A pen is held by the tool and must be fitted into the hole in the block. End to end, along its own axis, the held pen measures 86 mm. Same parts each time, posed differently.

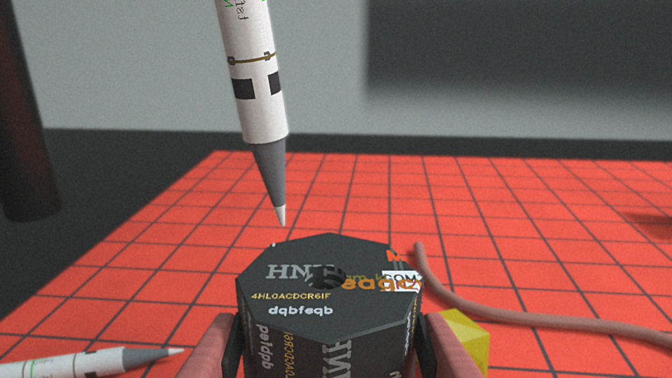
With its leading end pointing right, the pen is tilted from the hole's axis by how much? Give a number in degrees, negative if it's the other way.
7.0
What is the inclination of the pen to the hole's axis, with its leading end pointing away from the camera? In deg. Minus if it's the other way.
1.1
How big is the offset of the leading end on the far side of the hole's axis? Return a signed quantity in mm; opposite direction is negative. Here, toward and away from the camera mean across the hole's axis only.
4.2
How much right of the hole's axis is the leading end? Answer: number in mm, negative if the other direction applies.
-10.7
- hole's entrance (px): (325, 277)

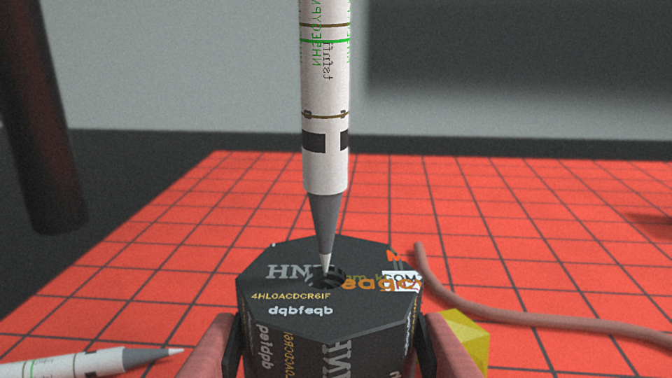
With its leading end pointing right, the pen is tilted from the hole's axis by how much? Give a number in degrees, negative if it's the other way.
0.0
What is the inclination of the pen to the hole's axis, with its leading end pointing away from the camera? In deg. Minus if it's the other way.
0.0
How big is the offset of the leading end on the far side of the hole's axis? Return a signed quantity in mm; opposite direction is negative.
0.0
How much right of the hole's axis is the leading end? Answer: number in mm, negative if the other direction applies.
0.0
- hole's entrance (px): (325, 277)

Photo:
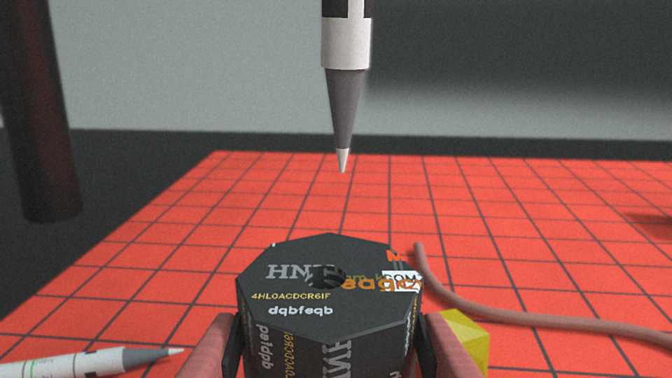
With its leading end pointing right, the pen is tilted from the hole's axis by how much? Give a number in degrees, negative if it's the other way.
-1.0
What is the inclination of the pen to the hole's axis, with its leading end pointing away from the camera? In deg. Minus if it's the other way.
-4.1
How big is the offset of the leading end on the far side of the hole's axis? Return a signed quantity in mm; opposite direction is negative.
1.0
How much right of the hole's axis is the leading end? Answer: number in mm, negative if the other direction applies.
4.0
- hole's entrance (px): (325, 277)

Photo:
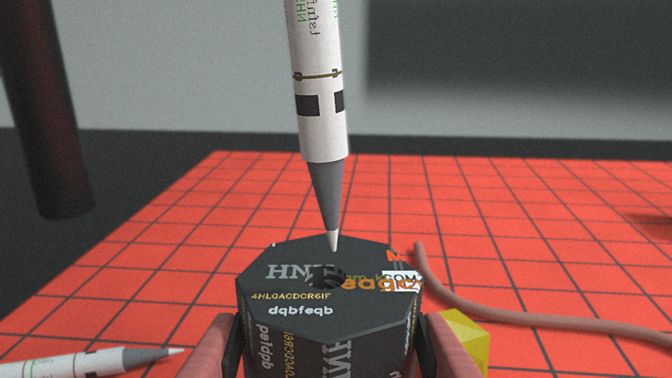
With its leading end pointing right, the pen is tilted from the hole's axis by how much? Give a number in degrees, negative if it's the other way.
5.1
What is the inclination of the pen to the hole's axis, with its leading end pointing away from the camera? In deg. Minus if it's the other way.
-3.7
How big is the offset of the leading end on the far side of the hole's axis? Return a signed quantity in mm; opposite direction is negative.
-3.9
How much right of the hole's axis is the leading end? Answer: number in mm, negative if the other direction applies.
2.2
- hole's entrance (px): (325, 277)

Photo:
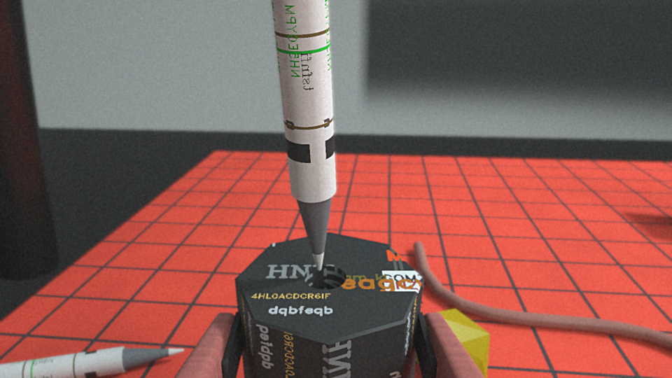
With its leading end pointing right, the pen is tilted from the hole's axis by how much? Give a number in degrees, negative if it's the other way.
2.7
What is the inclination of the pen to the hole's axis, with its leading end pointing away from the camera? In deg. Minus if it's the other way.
7.9
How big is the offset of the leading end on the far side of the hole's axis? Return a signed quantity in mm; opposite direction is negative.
0.6
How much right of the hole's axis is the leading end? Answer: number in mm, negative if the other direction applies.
-1.6
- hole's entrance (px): (325, 277)

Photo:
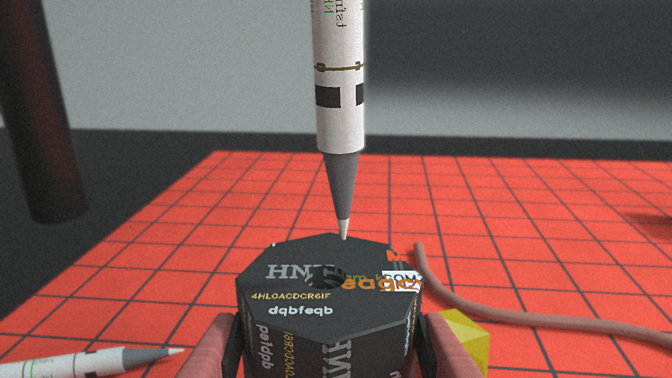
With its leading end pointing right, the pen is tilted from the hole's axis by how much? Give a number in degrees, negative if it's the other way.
2.2
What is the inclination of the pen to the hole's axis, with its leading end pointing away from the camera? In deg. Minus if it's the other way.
-0.4
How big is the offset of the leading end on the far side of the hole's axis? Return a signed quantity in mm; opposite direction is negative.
-0.7
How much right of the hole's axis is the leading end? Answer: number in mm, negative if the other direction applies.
4.6
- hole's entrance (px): (325, 277)
